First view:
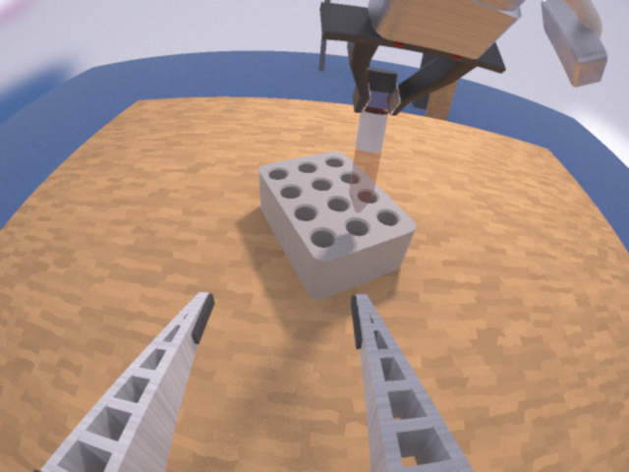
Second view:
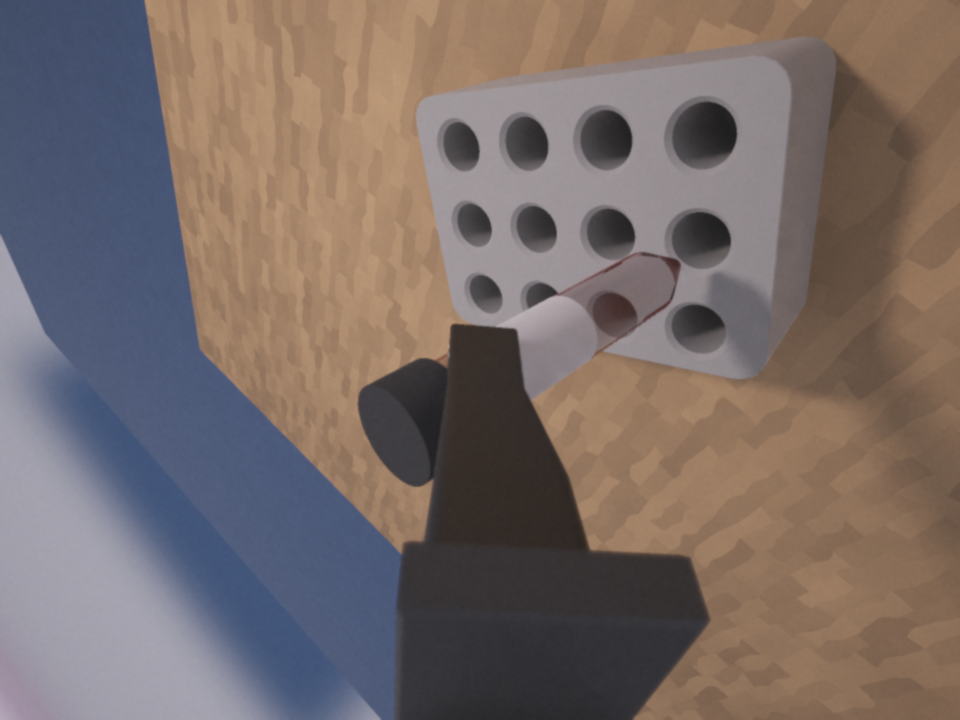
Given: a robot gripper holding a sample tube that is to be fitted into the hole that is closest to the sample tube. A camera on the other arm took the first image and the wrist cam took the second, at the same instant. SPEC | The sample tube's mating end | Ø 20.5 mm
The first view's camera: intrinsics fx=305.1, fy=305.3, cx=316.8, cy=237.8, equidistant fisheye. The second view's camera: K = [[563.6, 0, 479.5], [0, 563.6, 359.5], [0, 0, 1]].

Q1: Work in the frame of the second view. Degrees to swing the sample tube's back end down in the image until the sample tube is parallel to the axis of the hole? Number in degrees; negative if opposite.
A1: +1
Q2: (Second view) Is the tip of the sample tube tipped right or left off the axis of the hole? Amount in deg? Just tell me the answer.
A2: Right, 6°
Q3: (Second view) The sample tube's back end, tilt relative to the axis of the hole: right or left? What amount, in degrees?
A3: Left, 6°
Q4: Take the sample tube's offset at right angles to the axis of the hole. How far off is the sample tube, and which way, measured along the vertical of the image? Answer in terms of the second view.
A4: 2.3 mm toward the bottom
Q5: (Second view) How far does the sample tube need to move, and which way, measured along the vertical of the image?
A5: 2.3 mm toward the top
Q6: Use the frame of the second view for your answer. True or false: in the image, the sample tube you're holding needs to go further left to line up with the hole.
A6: False
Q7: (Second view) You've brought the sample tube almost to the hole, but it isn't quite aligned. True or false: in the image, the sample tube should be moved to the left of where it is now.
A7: False
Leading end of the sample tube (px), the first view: (357, 211)
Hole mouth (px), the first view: (357, 226)
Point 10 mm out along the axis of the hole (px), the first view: (359, 218)
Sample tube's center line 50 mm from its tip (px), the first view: (366, 159)
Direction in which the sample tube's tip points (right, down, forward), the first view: [-0.07, 0.78, 0.63]
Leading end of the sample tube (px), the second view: (674, 265)
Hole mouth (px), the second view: (698, 243)
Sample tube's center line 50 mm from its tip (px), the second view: (587, 318)
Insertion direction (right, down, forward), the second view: [0.62, -0.46, 0.63]
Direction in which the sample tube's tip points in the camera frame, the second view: [0.70, -0.40, 0.59]
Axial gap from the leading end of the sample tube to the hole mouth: 17.6 mm
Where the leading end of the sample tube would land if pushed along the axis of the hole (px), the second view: (693, 248)
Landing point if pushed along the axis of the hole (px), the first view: (354, 226)
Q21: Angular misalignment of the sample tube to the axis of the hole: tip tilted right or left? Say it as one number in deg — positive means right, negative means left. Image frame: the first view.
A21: +2
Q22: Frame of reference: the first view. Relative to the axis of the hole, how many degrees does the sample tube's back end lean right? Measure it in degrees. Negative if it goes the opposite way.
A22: -2
